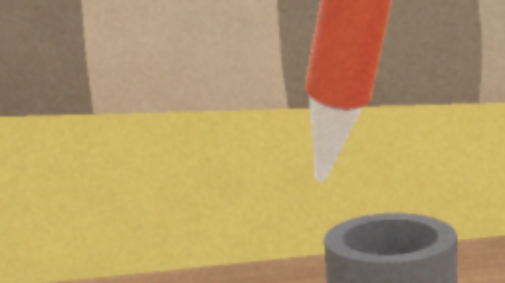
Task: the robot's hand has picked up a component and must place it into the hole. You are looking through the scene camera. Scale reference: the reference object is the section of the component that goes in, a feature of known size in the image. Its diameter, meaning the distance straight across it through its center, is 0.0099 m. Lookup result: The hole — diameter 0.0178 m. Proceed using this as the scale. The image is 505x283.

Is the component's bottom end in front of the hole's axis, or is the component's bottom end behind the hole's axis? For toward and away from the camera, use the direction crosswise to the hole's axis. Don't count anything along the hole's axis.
Behind
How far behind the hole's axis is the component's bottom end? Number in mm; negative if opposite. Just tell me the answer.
2
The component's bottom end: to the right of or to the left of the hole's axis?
Left
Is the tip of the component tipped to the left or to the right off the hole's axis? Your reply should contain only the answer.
Left
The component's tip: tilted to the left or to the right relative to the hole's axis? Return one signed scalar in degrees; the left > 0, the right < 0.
13.2
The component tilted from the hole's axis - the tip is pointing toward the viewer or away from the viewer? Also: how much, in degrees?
Away, 8.5°
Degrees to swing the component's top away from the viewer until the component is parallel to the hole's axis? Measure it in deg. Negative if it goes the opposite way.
8.5
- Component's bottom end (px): (320, 178)
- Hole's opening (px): (390, 236)
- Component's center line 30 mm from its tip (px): (351, 25)
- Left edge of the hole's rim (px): (342, 238)
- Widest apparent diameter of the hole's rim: 96 px
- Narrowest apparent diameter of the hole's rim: 36 px
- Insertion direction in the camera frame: [0.02, 0.90, 0.44]
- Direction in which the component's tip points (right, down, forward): [-0.21, 0.81, 0.54]
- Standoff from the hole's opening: 11 mm
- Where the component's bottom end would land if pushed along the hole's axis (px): (323, 235)
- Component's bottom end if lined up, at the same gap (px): (388, 179)
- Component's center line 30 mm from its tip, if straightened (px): (311, 15)
